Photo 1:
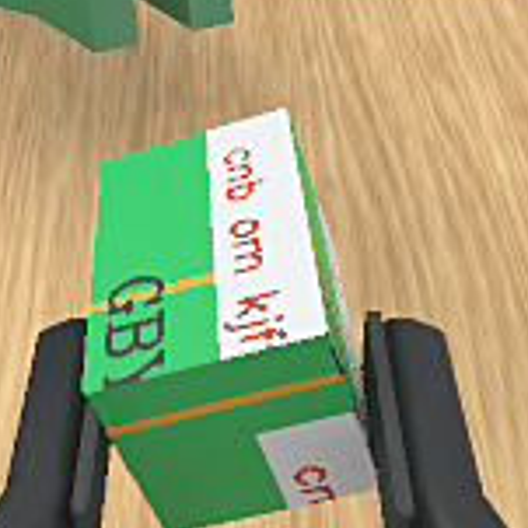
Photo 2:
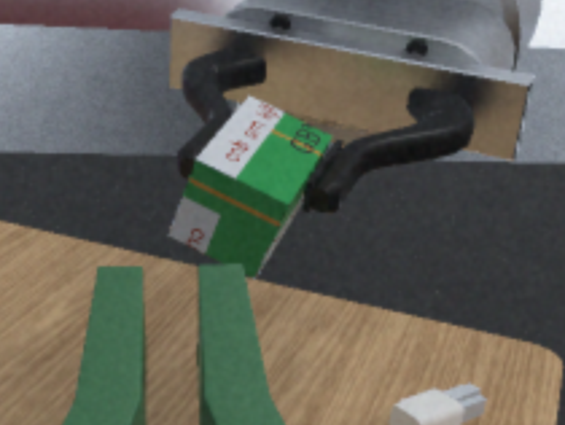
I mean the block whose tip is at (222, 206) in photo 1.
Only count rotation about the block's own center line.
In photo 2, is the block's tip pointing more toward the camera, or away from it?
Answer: toward
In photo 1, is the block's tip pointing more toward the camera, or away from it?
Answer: away
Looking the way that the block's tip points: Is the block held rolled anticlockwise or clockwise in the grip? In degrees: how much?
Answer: 17° anticlockwise
